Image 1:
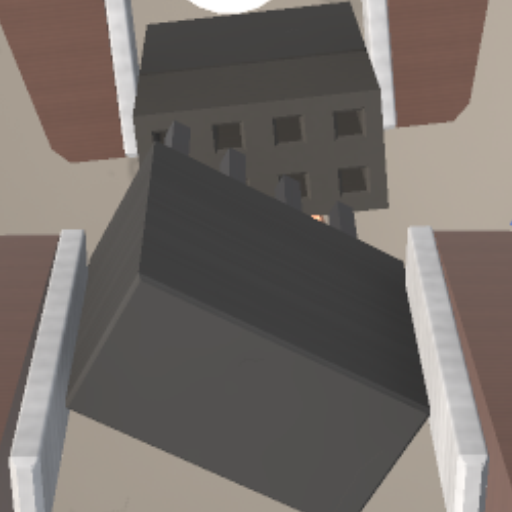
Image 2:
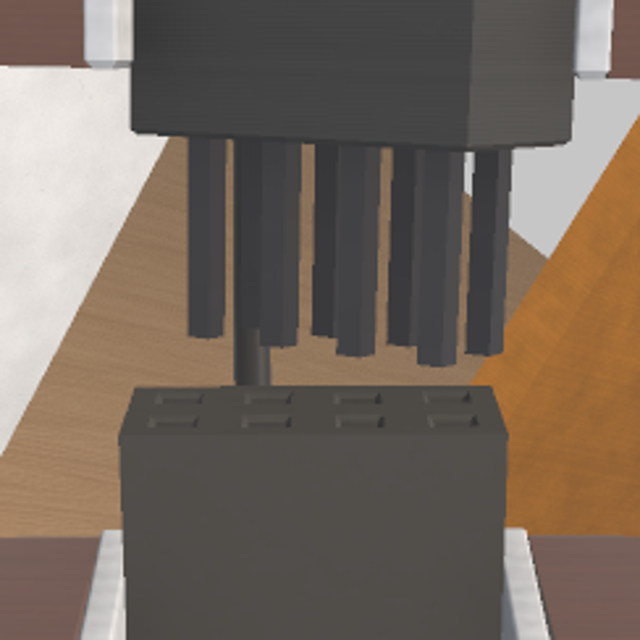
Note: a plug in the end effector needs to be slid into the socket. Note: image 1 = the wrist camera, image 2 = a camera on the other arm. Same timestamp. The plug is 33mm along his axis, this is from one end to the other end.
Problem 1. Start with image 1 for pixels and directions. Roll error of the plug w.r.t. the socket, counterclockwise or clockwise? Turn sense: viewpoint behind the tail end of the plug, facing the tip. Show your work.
Across its tip, its midline runs from (155, 153) to (333, 239)
Matched to the socket, that would run from (146, 206) to (346, 187)
So it's rolled about 34° clockwise
Answer: Clockwise
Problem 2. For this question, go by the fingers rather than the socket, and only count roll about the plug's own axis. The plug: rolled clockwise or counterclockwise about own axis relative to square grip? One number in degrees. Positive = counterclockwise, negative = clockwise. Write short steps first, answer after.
Across its tip, its midline runs from (155, 153) to (333, 239)
Square in the fingers, that would run from (145, 197) to (346, 195)
So it's rolled about 29° clockwise
Answer: -29
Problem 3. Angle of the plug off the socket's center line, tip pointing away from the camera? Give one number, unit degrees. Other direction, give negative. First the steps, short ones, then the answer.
Tip at (245, 196)
30 mm back along its center line: (247, 389)
If it were straight, that would be at (254, 357)
The difference has a component of 31.7 px farther from the camera
At about 13.55 px/mm, that's 31.7 / 13.55 = 2.3 mm
Its tail end leans asin(2.3 / 30) = 4° that way, so its tip points closer to the camera
Answer: -4
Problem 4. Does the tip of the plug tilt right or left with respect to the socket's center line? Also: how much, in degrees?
Right, 1°
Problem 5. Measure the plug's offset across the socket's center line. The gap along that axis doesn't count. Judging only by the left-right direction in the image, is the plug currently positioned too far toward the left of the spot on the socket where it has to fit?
Yes
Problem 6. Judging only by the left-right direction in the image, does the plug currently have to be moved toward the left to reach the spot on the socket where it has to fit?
No
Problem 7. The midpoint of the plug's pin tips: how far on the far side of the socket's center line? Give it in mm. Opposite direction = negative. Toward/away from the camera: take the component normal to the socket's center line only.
1.7
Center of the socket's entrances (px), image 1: (262, 163)
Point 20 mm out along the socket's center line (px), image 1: (270, 254)
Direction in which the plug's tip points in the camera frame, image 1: [0.03, -0.49, 0.87]
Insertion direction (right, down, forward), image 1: [0.01, -0.42, 0.91]
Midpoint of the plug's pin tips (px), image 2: (342, 344)
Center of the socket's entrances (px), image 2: (313, 409)
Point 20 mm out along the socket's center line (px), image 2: (311, 35)
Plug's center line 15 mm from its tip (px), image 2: (349, 65)
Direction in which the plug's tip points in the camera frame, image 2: [-0.02, 0.96, 0.29]
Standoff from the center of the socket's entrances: 3.2 mm
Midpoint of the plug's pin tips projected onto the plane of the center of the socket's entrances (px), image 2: (342, 401)
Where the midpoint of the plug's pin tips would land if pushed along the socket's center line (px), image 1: (244, 183)
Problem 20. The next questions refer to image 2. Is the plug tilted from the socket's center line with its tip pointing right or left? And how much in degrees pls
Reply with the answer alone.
Left, 1°
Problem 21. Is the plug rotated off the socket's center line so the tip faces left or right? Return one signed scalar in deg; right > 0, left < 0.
-1
